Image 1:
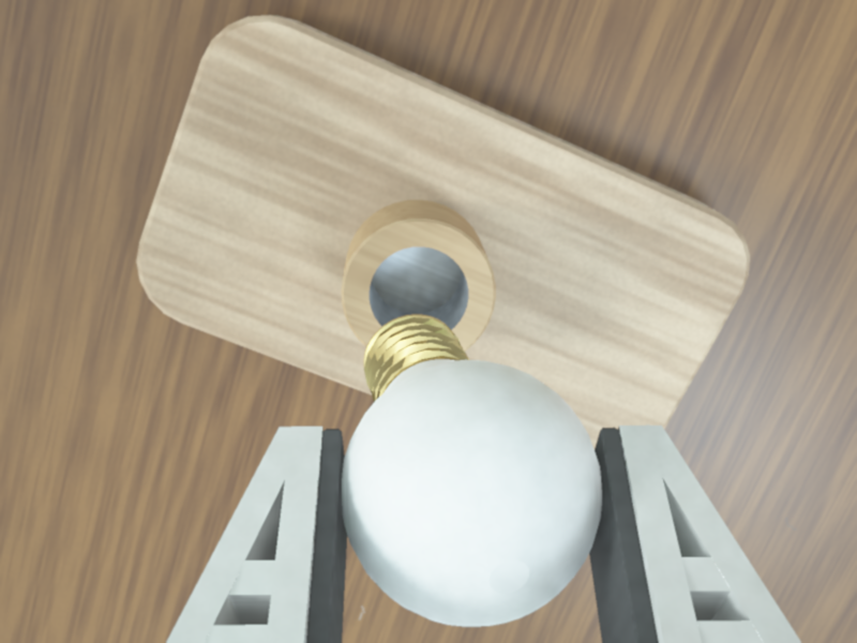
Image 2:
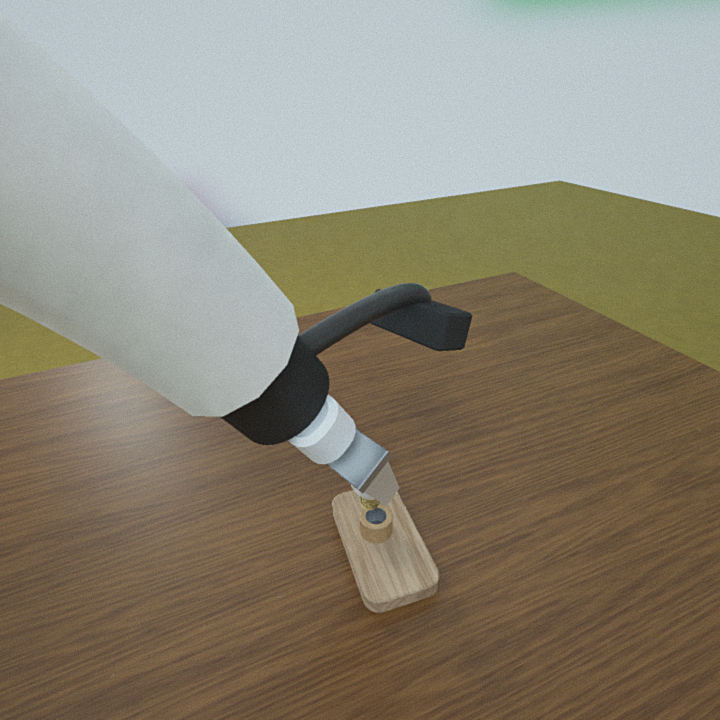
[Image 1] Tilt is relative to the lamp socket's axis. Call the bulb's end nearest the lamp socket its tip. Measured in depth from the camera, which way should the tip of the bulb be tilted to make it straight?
Away from the camera
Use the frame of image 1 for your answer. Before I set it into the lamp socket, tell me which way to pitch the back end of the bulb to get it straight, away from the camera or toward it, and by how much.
Toward the camera by 7.3°
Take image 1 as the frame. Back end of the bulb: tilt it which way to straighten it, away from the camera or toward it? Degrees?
Toward the camera, 7.3°
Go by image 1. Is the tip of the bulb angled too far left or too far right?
Too far left
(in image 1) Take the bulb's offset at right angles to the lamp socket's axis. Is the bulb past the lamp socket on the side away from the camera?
Yes
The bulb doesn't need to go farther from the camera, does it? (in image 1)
No, it doesn't.
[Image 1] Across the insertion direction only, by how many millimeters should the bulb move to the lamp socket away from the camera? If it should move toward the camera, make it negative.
-4 mm
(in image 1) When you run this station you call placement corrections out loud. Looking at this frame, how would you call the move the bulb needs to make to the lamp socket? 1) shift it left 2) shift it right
2
